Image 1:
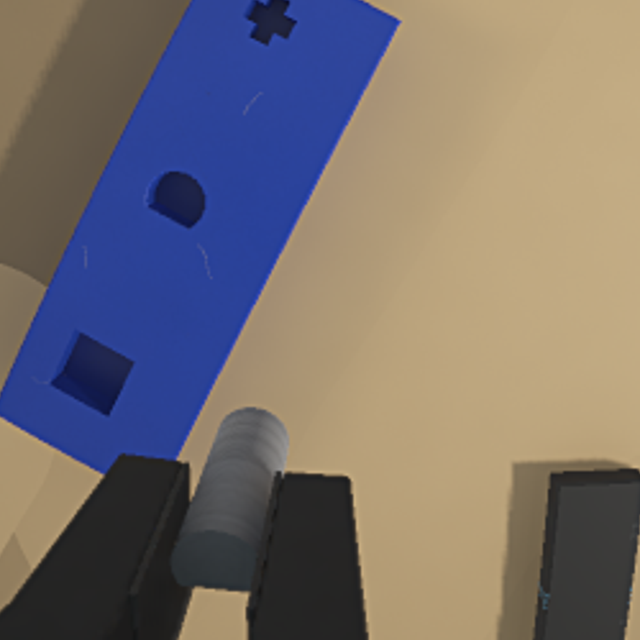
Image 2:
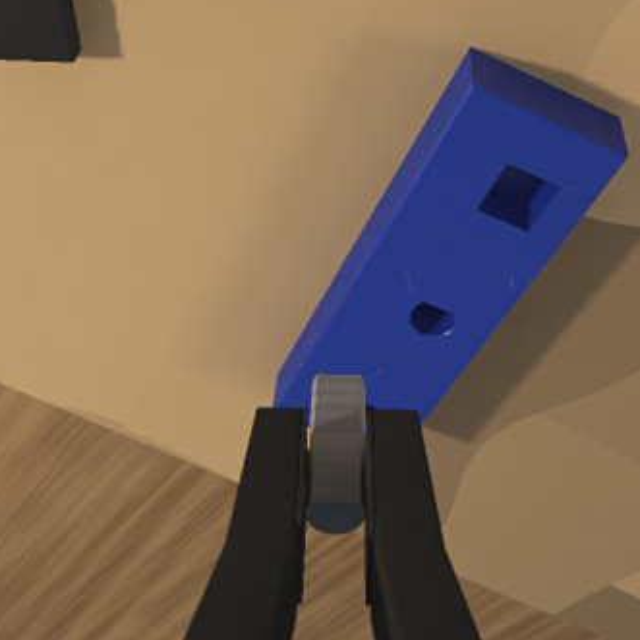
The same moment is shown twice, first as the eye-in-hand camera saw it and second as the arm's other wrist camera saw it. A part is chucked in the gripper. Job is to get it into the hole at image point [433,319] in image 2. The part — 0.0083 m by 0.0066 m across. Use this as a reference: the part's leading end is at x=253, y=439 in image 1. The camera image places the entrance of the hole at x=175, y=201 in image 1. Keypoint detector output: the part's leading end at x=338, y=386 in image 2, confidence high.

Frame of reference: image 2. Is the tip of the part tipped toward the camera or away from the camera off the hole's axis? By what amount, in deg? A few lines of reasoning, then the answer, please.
If it were straight, the part would be seen about 45° from end-on
It's seen about 40° from end-on
Its rear end leans 45 - 40 = 5° toward the camera, so its tip points away from the camera
Final answer: Away, 5°

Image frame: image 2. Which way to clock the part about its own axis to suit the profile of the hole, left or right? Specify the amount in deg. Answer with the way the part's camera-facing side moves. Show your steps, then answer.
Across its tip, its midline runs from x=312, y=385 to x=364, y=387
Matched to the hole, that would run from x=314, y=377 to x=362, y=395
So it's rolled about 24° left
Final answer: Right, 24°

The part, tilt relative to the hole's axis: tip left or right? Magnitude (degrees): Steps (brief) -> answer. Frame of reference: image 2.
Tip at x=338, y=386
20 mm back along its center line: x=336, y=475
If it were straight, that would be at x=329, y=483
The difference has a component of 6.4 px right
At about 6.91 px/mm, that's 6.4 / 6.91 = 0.9 mm
Its rear end leans asin(0.9 / 20) = 3° that way, so its tip points left
Final answer: Left, 3°

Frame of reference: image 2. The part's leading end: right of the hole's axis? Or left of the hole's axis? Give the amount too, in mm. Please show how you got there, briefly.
Tip at x=338, y=386, hole at x=433, y=319
Gap along the axis ≈ 43.0 mm
Pushed straight in, it lands at x=353, y=225
Its miss has a component of 83.7 px left
Scale that way ≈ 5.13 px/mm
Offset = 83.7 / 5.13 = 16.3 mm
Final answer: Left, 16.3 mm

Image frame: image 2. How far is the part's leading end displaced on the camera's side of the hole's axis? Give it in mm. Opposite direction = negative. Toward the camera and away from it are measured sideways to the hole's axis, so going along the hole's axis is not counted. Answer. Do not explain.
+22.6

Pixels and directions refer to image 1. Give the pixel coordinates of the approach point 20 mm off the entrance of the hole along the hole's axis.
x=151, y=216

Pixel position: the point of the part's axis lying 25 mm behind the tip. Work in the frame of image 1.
x=221, y=553

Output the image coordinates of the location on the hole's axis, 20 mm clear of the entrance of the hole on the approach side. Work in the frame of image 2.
x=433, y=389

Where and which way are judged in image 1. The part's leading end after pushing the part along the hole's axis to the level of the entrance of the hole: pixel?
x=273, y=346

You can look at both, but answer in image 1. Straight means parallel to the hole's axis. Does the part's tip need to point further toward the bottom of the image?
Yes
